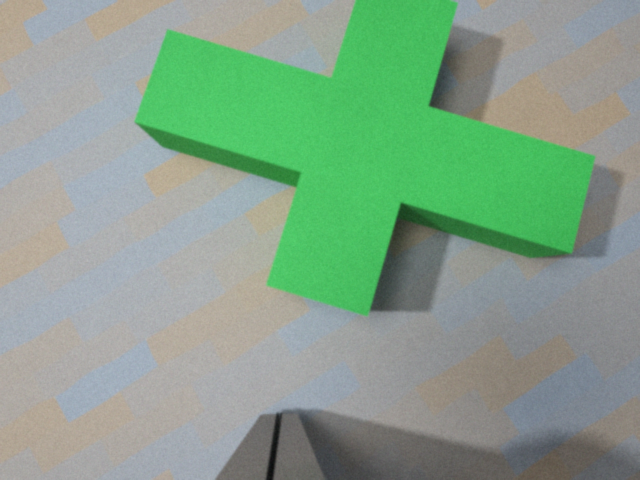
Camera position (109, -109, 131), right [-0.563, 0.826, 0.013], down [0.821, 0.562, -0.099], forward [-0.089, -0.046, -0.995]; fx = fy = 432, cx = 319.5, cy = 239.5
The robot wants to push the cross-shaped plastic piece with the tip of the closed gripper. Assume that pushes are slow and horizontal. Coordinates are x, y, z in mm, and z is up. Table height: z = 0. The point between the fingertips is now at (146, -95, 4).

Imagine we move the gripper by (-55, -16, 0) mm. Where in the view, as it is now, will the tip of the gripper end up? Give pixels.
(339, 228)

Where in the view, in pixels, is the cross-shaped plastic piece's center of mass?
(361, 151)

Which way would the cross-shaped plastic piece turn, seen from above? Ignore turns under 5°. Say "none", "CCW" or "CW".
none

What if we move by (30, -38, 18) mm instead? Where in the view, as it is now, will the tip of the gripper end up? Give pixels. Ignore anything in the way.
(71, 458)

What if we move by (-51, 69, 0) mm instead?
(580, 406)
